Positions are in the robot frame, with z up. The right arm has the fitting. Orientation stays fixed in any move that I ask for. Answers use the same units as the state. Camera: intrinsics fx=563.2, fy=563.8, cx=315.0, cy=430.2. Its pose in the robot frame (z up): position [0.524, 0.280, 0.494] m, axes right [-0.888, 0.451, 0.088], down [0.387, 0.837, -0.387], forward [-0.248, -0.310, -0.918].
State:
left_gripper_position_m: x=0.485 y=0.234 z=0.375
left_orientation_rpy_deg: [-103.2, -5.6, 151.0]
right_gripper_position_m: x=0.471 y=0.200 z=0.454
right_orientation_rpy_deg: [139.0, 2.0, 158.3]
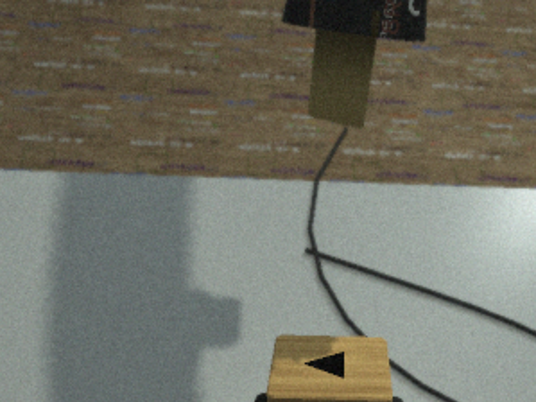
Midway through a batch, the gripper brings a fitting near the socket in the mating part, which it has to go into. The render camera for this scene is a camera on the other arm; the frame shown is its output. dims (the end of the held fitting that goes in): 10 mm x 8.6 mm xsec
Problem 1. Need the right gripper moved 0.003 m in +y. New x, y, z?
x=0.471 y=0.203 z=0.454
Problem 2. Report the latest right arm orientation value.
[139.0, 2.0, 158.3]
